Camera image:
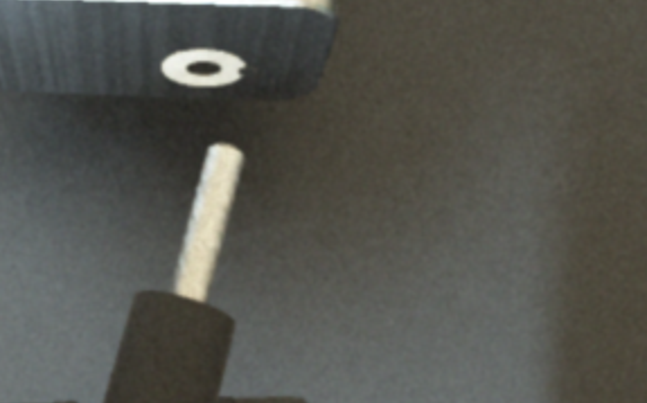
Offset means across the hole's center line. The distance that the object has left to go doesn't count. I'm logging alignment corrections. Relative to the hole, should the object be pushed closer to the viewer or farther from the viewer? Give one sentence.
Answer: It should be pushed farther from the viewer.
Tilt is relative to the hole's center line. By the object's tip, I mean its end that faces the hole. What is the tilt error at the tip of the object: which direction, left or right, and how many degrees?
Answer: Right, 13.3°
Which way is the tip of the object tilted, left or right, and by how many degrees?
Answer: Right, 13.3 degrees
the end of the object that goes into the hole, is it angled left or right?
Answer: right
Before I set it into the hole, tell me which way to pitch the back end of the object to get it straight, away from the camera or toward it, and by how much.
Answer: Away from the camera by 2.2°
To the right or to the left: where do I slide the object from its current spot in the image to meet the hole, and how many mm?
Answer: To the left, 2.7 mm
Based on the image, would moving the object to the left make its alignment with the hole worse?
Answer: No
